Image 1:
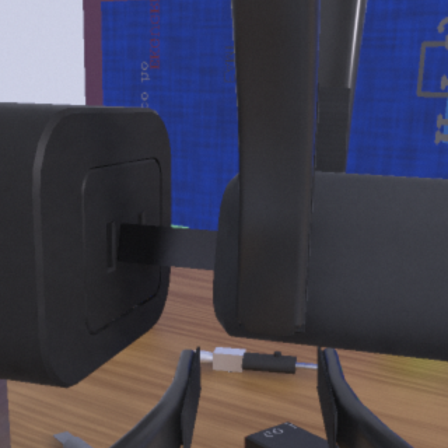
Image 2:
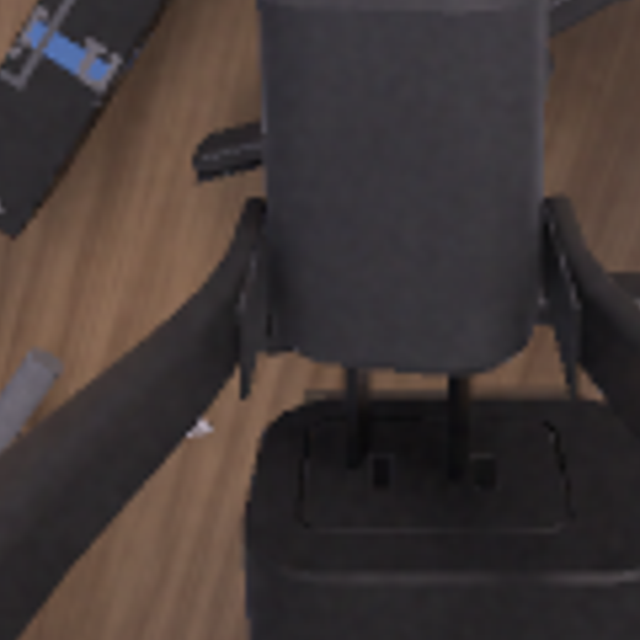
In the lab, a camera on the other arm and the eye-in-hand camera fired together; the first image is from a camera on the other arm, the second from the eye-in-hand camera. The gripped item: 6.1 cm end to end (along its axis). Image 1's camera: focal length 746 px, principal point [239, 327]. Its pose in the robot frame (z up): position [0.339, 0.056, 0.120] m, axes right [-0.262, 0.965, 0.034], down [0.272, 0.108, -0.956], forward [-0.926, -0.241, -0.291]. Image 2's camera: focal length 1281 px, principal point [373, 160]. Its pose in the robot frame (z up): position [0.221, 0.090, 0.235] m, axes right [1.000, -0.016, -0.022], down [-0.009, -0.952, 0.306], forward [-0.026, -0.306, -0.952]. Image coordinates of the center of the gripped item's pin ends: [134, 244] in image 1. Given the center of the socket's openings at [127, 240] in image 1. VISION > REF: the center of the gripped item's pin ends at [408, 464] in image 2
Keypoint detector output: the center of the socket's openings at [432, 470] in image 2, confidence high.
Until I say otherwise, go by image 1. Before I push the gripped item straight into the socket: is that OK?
No. Turn the gripped item 12.6° anticlockwise, as seen from its rear end. Move the gripped item 0.5 mm toward the top of the picture and 3.1 mm nearer to the camera. Then push it straight in.

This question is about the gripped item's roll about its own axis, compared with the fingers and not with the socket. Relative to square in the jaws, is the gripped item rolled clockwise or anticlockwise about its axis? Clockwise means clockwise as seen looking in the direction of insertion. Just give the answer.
clockwise
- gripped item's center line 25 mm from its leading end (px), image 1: [276, 256]
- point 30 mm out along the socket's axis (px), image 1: [302, 255]
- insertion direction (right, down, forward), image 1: [-0.96, -0.11, 0.24]
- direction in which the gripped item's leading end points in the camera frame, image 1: [-0.96, -0.11, 0.24]
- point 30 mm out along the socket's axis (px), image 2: [432, 241]
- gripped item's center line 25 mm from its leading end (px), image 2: [407, 276]
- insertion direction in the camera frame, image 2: [0.02, 0.95, 0.31]
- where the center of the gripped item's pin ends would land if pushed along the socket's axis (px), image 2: [408, 465]
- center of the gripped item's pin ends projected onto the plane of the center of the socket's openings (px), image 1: [133, 244]

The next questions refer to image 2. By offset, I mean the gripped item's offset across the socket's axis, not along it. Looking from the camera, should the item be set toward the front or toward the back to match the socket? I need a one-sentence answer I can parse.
It should be set toward the front.

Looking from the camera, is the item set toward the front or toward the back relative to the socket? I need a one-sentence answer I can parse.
It is set toward the back.
